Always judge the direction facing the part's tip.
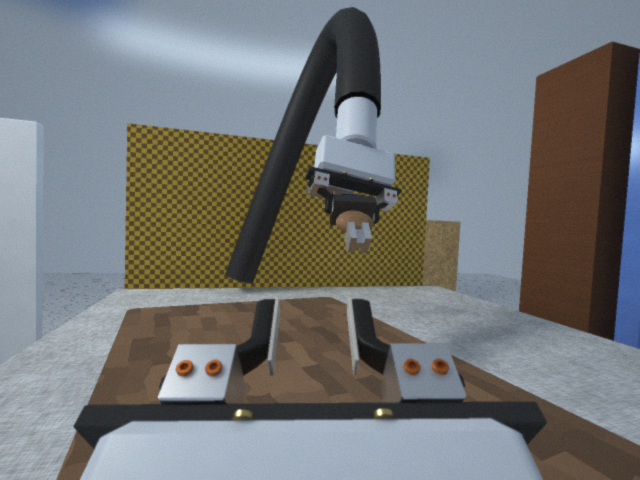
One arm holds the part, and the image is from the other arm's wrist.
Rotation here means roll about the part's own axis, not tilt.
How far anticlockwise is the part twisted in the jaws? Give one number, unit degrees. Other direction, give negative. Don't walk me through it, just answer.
11
